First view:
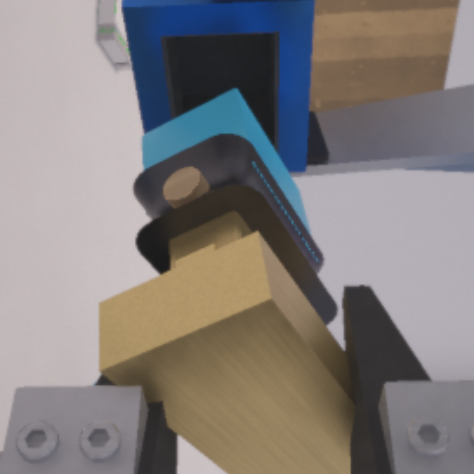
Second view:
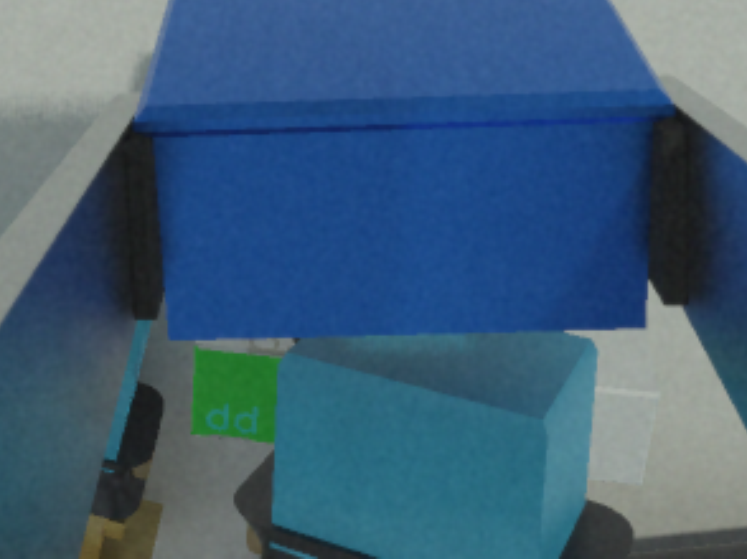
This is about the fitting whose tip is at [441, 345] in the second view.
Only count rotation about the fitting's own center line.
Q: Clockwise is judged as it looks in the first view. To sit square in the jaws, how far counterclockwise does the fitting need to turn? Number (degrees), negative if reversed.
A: -25
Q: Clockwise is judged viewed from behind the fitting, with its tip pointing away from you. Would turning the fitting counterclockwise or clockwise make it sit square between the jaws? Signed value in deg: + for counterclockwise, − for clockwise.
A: -25
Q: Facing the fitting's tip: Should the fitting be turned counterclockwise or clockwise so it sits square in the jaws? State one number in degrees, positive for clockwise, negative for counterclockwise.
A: -25
